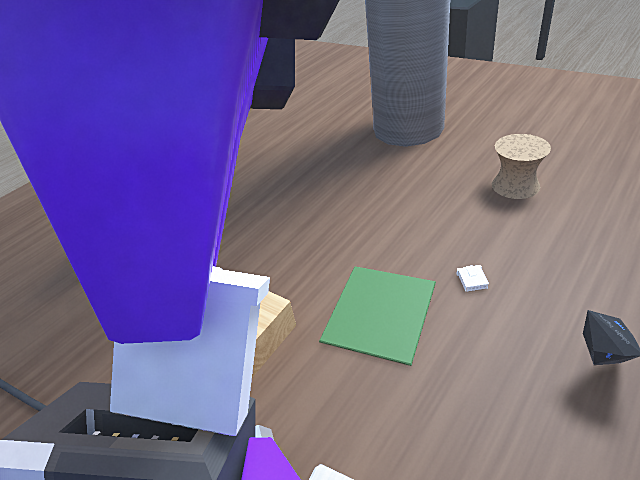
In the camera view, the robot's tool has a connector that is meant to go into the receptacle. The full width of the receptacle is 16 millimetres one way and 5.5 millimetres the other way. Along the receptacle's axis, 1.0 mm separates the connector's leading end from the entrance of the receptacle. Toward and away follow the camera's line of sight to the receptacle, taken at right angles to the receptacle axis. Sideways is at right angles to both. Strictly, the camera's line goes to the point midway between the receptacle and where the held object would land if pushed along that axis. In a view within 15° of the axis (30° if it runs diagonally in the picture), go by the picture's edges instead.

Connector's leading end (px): [180, 414]
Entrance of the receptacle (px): [134, 424]
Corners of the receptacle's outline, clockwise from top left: [58, 432], [85, 408], [206, 417], [190, 442]
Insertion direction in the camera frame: [-0.02, 0.99, 0.14]
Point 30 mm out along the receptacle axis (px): [124, 175]
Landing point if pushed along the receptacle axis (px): [180, 422]
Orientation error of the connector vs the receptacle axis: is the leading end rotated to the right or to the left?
Left
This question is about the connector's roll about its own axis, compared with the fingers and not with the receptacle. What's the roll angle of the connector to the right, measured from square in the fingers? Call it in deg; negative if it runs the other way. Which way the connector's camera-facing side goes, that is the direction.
-16
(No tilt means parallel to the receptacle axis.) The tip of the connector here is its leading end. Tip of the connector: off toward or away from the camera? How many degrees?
Away, 3°
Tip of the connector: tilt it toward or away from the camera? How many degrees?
Toward, 3°
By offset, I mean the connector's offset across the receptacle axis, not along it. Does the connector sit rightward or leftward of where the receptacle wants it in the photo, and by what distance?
Rightward, 5 mm
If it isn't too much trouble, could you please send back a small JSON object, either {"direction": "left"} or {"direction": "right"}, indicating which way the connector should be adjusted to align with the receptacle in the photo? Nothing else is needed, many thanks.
{"direction": "left"}
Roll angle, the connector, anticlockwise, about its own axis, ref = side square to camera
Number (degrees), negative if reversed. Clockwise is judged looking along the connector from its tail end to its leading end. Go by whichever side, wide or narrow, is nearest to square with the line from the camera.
-21
